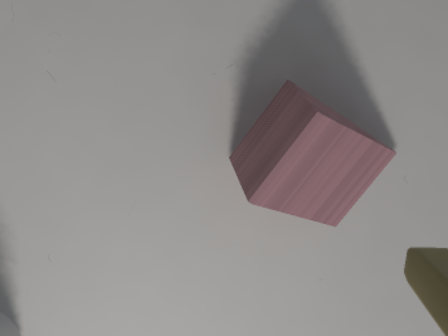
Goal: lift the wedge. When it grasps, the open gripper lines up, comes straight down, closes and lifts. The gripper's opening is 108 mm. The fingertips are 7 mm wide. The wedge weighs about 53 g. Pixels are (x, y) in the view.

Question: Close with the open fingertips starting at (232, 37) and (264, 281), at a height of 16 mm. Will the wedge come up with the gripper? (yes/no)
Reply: no
